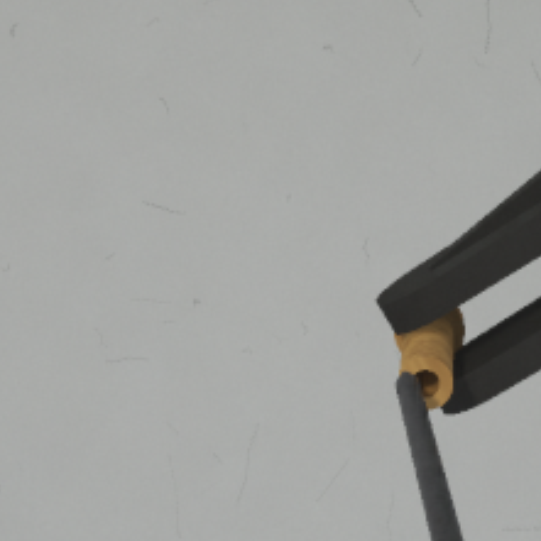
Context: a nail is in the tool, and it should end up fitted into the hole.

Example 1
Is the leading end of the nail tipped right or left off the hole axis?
left
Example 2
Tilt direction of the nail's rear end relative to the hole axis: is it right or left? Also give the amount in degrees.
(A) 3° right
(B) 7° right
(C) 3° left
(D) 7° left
B
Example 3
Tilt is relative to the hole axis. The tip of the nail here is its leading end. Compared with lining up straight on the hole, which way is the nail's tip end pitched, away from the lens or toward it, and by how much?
Toward the lens, 3°
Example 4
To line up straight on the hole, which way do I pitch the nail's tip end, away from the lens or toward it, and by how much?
Away from the lens, 3°
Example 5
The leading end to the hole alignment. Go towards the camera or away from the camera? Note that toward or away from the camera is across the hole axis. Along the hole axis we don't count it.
away
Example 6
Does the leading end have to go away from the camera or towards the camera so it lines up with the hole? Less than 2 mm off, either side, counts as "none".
none
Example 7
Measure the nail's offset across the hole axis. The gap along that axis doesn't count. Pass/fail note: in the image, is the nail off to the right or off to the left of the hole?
Off to the left
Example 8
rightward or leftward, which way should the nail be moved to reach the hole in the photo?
rightward
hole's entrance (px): [425, 383]
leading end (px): [404, 372]
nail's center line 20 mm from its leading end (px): [420, 436]
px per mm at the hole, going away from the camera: 8.0
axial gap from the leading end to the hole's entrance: 1 mm
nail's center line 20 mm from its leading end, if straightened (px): [397, 425]
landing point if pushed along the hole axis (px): [404, 369]
